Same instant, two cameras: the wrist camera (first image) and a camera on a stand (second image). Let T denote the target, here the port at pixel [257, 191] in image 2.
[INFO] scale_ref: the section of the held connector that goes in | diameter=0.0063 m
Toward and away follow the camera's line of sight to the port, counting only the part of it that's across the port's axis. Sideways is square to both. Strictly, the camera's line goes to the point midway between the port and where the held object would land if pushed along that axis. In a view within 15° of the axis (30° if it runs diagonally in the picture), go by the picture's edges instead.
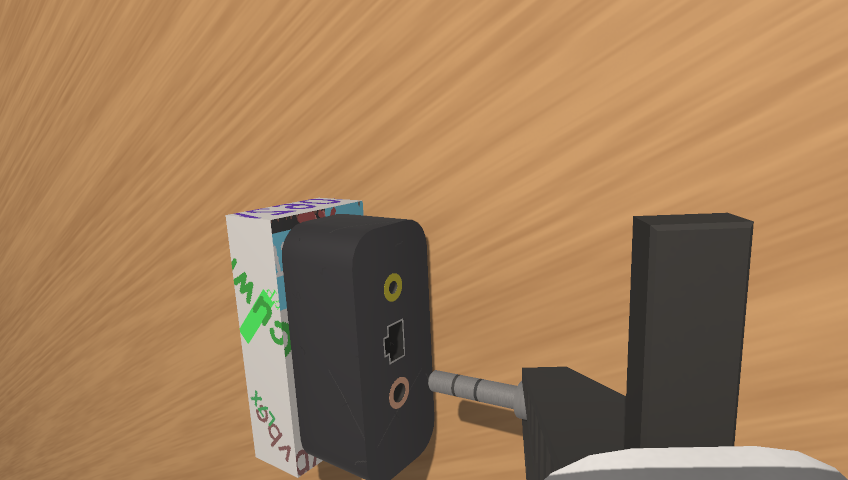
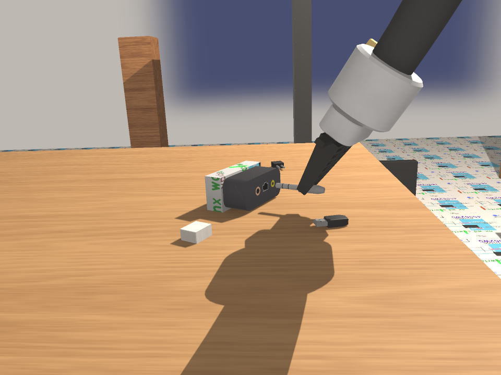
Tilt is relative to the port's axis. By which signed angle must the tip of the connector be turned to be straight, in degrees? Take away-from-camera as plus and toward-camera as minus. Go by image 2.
+3.8°

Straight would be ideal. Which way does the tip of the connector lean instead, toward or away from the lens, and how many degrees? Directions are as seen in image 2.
Toward the lens, 3.8°

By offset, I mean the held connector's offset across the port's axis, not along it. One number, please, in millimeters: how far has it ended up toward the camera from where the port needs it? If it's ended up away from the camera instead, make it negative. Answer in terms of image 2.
-9.5 mm

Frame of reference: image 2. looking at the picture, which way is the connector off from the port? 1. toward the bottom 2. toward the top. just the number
2
